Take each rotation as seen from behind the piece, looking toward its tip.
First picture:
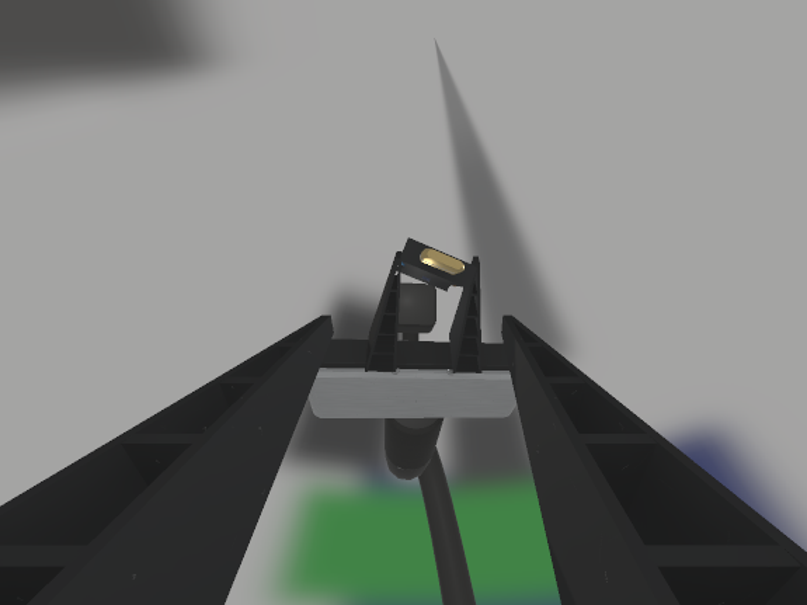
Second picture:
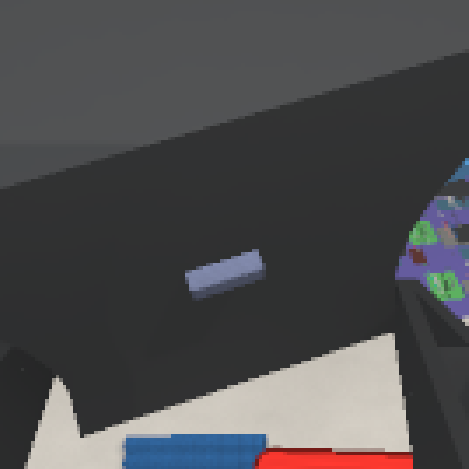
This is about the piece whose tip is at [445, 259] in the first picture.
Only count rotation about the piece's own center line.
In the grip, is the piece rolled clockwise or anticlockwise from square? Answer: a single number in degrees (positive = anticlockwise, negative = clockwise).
19
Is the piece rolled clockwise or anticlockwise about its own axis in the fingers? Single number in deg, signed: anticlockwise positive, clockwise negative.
19
